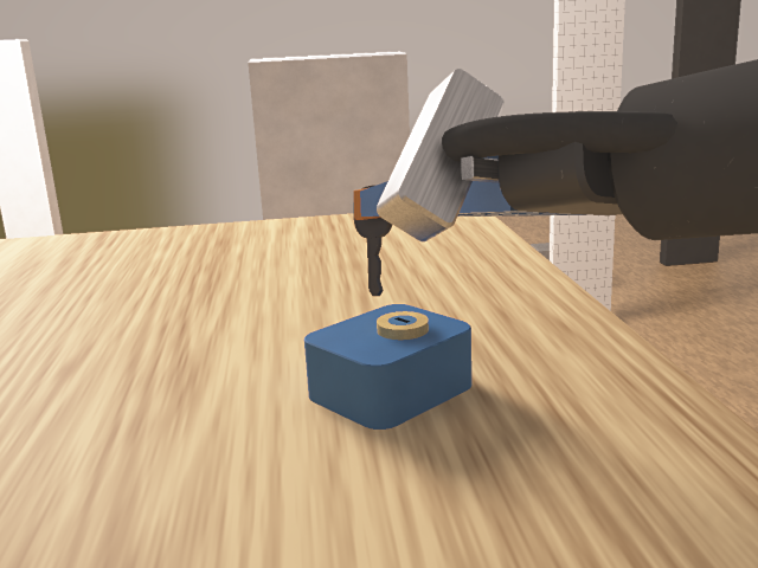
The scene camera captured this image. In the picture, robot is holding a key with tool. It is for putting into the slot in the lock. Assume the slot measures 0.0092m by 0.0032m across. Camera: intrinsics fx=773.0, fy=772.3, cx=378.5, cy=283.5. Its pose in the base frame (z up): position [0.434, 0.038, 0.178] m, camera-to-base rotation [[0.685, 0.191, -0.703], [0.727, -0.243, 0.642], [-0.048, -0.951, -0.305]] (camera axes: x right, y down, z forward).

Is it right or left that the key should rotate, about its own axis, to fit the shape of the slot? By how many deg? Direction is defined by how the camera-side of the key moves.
Can't tell exactly from this view: somewhere between 19.0 degrees left and 14.0 degrees right. I'd look again from closer, or from another side.

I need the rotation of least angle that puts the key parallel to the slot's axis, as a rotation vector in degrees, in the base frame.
[12, 12, 0]

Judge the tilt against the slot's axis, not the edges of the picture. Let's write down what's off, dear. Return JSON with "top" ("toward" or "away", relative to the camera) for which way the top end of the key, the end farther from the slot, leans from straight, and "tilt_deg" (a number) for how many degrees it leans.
{"top": "away", "tilt_deg": 17.5}

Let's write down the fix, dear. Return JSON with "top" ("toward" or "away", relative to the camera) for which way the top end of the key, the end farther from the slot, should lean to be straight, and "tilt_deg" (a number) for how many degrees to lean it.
{"top": "toward", "tilt_deg": 17.5}

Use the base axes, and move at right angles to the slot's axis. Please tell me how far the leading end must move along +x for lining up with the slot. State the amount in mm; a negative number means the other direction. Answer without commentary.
+19.4

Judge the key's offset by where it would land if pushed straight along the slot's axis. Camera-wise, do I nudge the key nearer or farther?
nearer

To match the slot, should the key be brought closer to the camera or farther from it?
Closer

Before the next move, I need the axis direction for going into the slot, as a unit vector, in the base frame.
[0.00, 0.00, -1.00]

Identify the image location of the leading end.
(376, 296)

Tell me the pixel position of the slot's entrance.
(402, 320)

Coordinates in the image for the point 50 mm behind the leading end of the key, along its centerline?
(372, 201)

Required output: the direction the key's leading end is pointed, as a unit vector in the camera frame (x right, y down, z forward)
[0.04, 1.00, 0.00]

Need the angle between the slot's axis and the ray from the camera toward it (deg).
69.5 degrees

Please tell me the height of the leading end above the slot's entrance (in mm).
8.7 mm

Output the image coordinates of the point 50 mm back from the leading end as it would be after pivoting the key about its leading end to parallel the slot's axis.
(371, 203)

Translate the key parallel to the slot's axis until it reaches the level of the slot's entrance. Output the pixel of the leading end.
(377, 311)
